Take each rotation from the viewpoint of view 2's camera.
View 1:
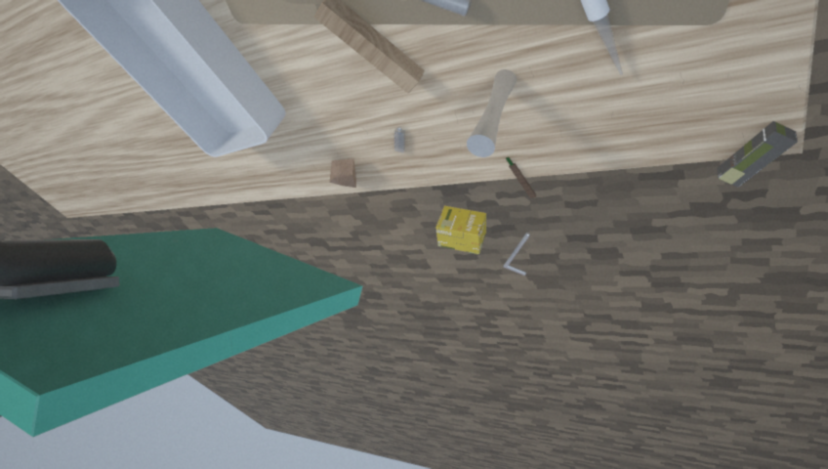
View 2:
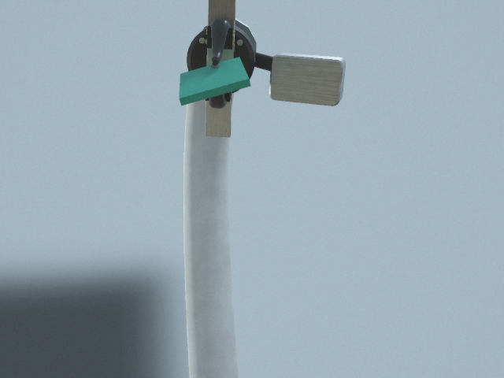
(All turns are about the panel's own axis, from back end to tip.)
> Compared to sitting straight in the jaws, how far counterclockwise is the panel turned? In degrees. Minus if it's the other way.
18
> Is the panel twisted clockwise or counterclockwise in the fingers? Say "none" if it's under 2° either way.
counterclockwise
